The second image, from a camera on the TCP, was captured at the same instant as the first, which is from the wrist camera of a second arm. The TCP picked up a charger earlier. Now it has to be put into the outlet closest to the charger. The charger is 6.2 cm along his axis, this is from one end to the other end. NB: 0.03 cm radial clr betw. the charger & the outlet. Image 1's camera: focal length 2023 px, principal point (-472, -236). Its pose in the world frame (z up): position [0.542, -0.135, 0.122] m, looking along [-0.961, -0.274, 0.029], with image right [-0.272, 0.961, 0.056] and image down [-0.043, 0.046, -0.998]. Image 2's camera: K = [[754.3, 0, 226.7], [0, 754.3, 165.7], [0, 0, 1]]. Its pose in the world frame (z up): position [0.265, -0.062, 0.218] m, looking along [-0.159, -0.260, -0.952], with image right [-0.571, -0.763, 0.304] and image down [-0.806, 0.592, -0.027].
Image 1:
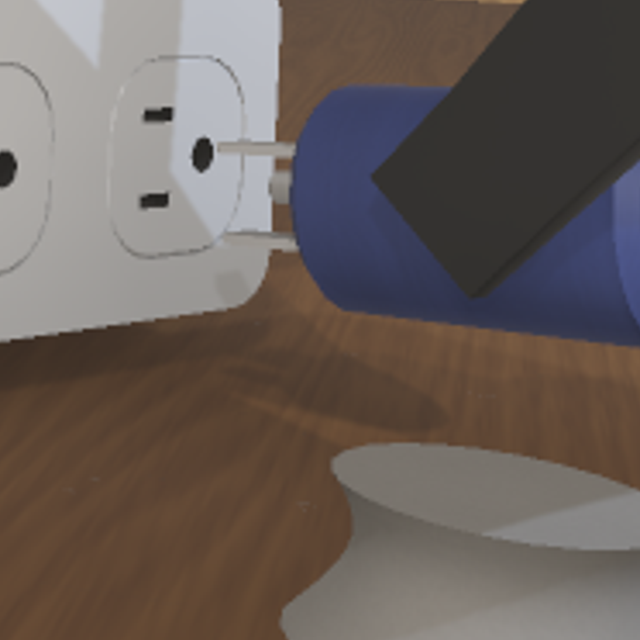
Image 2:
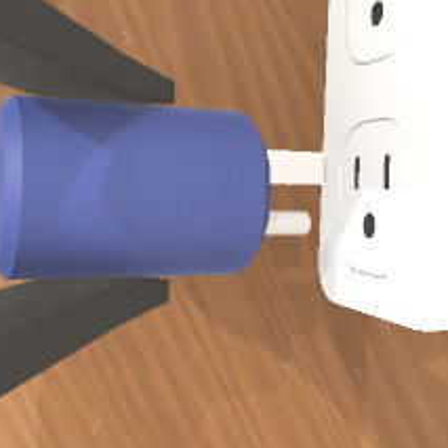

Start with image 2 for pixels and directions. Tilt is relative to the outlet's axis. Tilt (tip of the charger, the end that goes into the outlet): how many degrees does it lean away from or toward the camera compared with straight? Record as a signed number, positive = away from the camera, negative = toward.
6.4°

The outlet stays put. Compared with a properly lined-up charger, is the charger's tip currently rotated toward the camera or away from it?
The tip is rotated 6.4° away from the camera.

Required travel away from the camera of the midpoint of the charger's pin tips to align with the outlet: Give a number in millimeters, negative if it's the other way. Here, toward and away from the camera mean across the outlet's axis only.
-2.6

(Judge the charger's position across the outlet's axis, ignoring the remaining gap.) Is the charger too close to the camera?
No.

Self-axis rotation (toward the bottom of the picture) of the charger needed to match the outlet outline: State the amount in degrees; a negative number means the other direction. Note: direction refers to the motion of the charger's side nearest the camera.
0.0

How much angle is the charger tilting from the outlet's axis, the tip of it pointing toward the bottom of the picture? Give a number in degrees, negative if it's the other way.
-1.2

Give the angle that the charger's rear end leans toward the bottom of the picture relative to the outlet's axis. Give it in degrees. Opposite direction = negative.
1.2
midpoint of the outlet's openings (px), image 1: (178, 156)
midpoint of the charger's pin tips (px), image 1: (252, 189)
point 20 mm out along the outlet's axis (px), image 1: (294, 179)
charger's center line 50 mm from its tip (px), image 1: (599, 215)
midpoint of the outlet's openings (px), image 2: (370, 197)
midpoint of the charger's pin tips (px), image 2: (307, 194)
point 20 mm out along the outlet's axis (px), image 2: (280, 192)
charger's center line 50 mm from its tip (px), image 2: (62, 188)
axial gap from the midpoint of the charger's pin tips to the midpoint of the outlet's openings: 13.1 mm
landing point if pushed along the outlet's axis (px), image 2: (364, 197)
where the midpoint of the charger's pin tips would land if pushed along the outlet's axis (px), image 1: (177, 173)
